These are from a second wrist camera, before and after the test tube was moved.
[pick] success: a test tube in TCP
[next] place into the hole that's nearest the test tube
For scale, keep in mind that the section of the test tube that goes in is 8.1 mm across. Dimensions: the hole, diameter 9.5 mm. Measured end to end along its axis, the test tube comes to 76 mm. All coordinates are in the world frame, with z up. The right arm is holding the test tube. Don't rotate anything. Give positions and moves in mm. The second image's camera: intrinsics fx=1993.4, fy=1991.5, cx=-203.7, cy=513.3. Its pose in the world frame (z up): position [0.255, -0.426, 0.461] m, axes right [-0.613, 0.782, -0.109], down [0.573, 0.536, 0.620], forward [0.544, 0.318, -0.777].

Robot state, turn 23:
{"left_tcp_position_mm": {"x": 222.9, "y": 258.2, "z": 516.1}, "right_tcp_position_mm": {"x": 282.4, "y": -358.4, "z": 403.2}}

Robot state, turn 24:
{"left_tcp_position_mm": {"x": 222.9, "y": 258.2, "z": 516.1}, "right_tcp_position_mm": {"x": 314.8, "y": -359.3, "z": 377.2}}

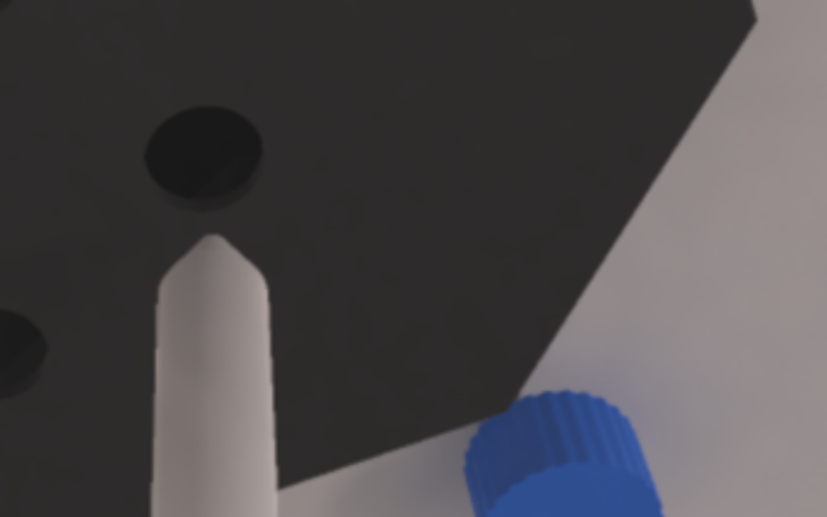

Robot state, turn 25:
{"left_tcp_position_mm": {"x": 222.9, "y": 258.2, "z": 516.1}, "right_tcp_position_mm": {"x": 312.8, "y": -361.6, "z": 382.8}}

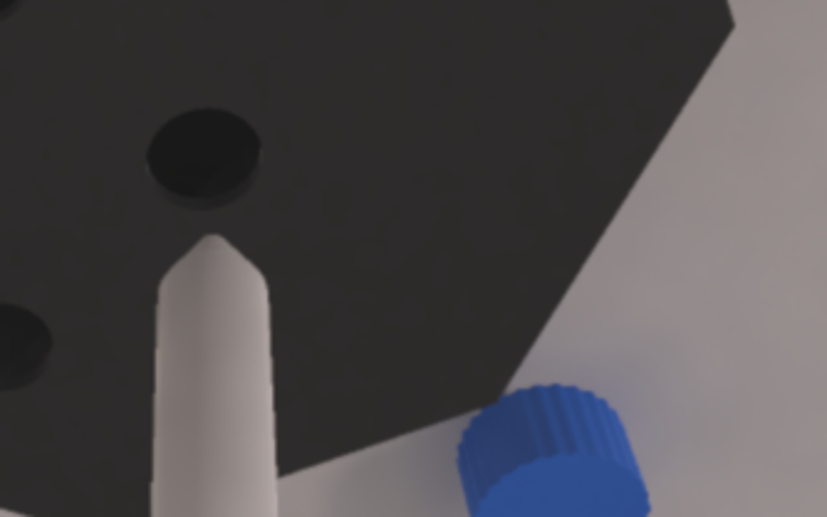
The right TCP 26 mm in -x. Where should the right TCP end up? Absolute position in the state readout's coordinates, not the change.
{"x": 286.8, "y": -361.6, "z": 382.8}
